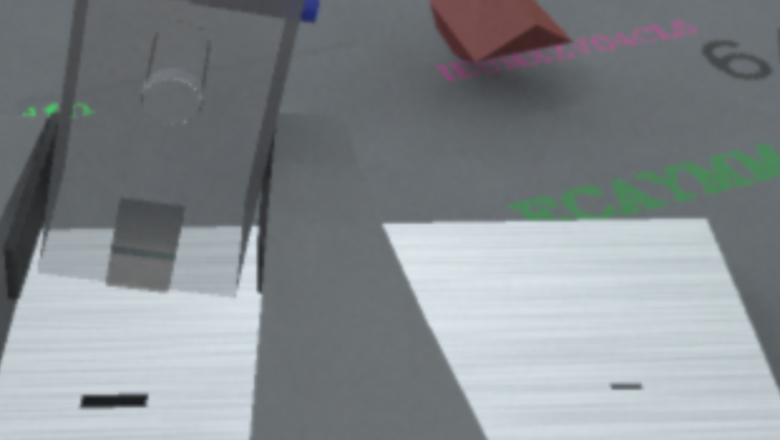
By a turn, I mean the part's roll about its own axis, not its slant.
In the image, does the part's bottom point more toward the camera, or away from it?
Away
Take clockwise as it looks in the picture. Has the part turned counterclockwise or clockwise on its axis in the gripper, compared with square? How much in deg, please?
0.8° clockwise
